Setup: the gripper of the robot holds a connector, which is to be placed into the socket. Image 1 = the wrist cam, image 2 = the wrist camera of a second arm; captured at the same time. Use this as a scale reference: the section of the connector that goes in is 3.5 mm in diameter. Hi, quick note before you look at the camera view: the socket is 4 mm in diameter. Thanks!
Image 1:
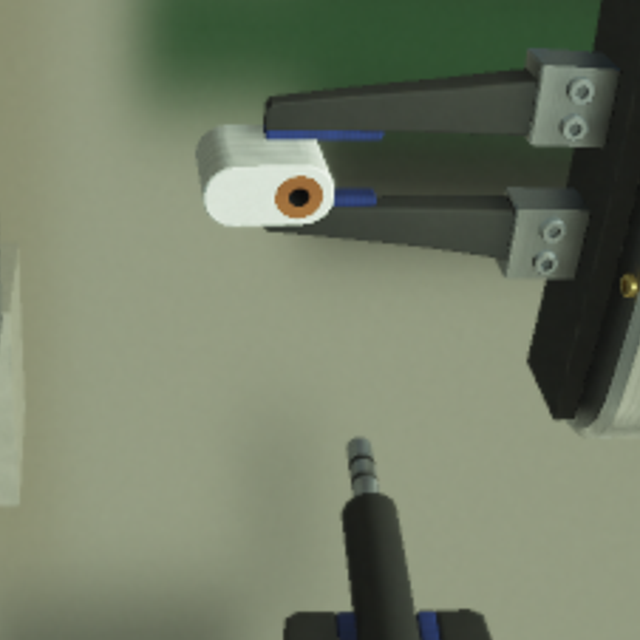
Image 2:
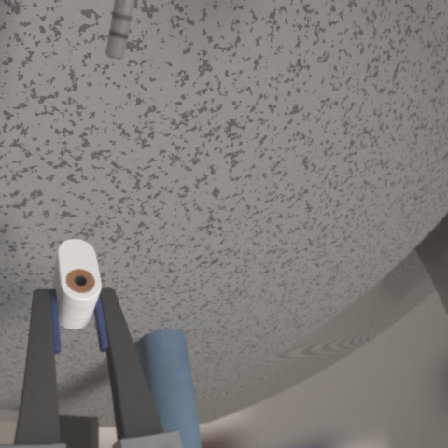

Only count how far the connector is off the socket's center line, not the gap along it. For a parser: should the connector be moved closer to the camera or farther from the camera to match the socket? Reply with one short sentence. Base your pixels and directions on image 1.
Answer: It should be moved closer to the camera.

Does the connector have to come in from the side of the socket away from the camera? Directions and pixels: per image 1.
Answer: Yes

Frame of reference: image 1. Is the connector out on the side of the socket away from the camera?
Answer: Yes

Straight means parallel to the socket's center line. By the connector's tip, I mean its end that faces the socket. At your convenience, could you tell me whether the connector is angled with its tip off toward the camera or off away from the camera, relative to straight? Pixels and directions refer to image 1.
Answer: Away

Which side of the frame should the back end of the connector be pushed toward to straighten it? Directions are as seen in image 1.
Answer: Right

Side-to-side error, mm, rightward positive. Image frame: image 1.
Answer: -2.2 mm

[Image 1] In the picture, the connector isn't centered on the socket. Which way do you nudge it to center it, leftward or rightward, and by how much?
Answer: Rightward, 2.2 mm

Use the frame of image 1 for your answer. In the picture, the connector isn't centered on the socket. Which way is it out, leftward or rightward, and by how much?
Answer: Leftward, 2.2 mm
